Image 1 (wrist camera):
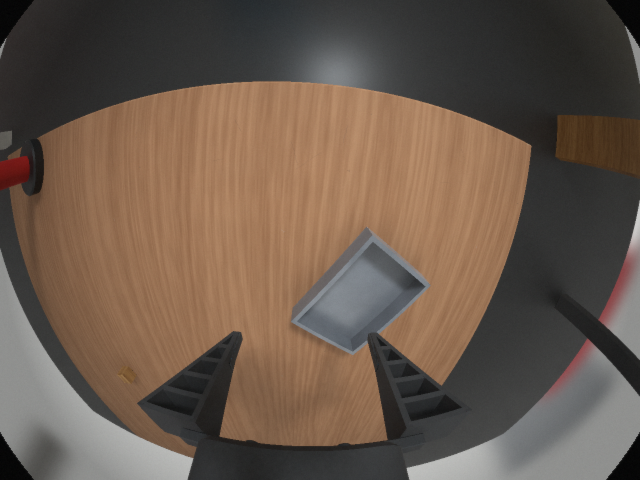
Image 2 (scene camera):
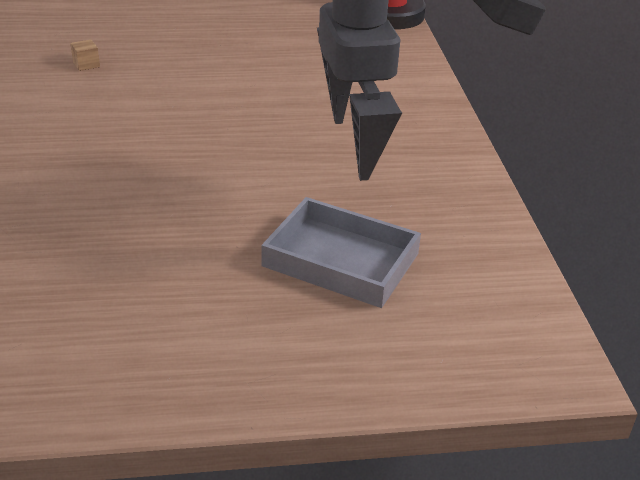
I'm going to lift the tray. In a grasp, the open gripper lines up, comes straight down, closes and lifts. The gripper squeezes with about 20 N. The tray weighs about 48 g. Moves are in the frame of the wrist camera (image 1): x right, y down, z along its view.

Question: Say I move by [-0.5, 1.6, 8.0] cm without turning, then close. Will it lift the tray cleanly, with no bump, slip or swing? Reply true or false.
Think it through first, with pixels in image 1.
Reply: Open fingertips: [263, 319] and [346, 320]
Their height above the table: 0.8 cm
Way in: clear.
The fingers overlap it by 1.4 cm from their tips.
Width at the pads: 1.8 cm
Once gripped, the pads press on it head-on.
Weight: about 48 g
Center of mass: [359, 296], 5.6 cm horizontally from the middle of where it's gripped
The pads can hold that.
Answer: true
